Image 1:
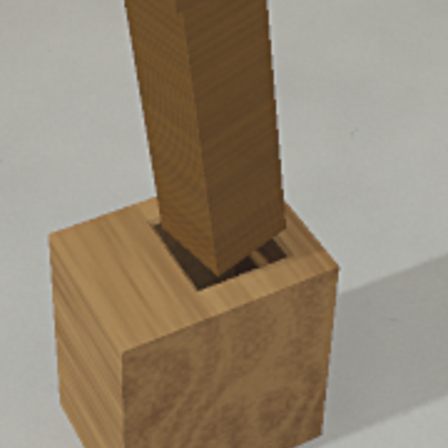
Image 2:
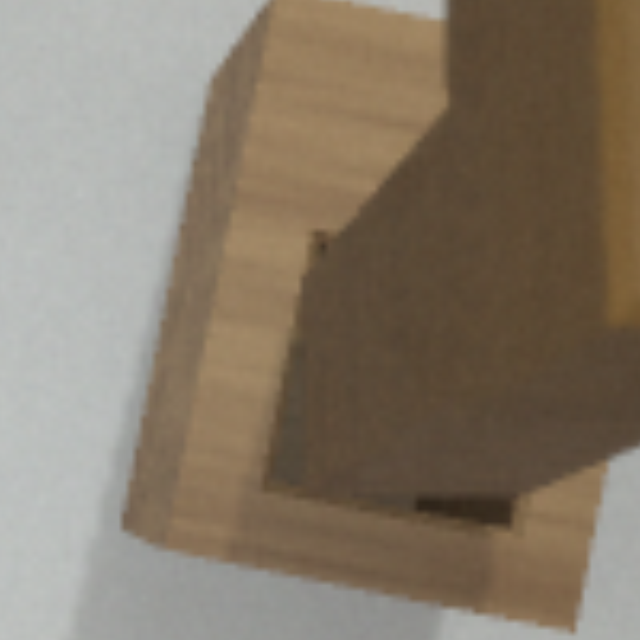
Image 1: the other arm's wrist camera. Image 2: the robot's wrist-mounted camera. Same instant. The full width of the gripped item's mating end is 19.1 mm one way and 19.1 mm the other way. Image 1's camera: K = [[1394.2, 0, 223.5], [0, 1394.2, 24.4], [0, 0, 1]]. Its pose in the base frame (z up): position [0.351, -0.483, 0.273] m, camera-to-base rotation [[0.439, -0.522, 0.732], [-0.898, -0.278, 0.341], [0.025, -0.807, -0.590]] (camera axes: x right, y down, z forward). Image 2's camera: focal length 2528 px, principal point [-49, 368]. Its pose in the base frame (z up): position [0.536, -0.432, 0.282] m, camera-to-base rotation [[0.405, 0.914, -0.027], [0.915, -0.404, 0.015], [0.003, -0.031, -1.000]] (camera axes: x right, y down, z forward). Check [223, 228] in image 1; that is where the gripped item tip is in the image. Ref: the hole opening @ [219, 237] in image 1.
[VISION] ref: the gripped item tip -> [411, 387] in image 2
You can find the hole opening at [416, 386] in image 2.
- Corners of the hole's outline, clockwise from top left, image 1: [152, 222], [238, 191], [288, 253], [198, 287]
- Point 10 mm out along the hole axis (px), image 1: [220, 204]
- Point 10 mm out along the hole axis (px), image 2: [438, 383]
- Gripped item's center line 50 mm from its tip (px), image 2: [561, 278]
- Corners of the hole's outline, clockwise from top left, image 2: [320, 242], [560, 290], [513, 530], [273, 481]
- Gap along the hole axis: 3.5 mm
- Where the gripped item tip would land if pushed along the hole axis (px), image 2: [403, 387]
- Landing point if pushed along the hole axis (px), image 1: [223, 240]
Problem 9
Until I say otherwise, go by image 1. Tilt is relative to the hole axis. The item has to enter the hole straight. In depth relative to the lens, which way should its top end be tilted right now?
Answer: Away from the lens
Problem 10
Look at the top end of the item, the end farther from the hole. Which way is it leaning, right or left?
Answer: Left
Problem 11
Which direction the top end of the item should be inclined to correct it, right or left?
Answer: It should be inclined to the right.
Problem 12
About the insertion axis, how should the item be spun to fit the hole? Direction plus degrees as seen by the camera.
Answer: CW 11°
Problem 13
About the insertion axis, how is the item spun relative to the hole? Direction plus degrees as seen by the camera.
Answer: CCW 11°
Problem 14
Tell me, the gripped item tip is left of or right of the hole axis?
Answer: Right
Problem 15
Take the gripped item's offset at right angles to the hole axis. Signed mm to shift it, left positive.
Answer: 0.9 mm
